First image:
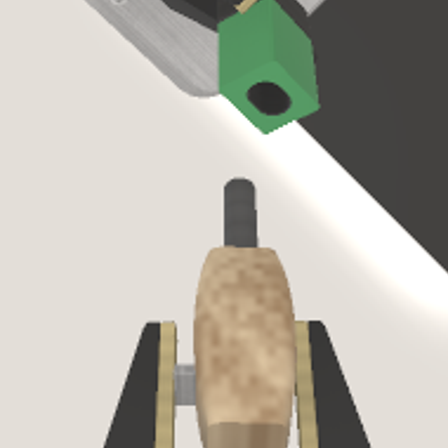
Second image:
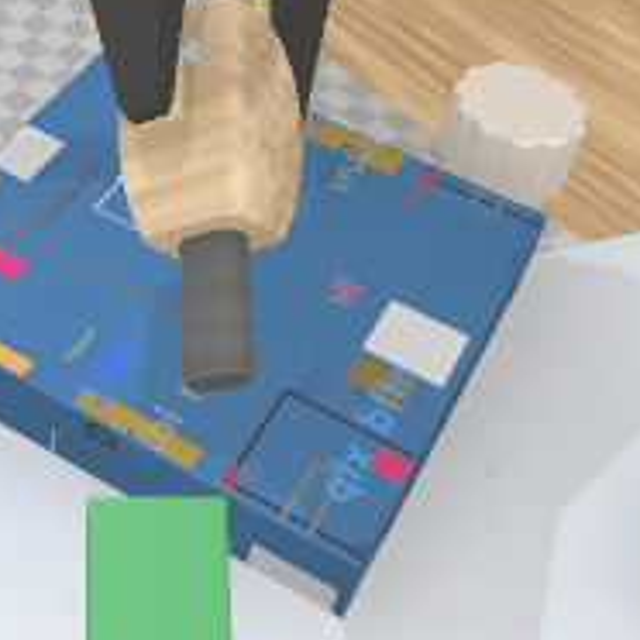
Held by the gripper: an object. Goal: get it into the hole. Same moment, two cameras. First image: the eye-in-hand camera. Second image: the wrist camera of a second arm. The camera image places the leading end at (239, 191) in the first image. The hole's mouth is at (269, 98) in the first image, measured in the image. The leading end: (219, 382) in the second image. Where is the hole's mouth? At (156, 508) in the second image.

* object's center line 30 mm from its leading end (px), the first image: (244, 372)
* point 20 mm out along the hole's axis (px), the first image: (275, 200)
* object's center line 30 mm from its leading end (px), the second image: (208, 103)
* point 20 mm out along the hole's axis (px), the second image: (154, 315)
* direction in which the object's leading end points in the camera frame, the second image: [0.01, 0.89, -0.46]
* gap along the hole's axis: 9.6 mm
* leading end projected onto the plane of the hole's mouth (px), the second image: (222, 485)
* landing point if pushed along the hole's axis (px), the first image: (238, 145)
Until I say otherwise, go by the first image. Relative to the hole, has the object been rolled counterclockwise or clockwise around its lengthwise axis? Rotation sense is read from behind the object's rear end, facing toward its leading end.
clockwise
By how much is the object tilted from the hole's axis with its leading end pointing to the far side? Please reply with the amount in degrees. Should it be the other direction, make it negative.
0
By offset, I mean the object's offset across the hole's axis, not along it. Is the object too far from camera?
Yes
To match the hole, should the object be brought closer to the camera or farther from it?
Closer
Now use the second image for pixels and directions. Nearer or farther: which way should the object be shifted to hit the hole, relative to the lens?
Farther
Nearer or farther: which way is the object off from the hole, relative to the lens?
Nearer
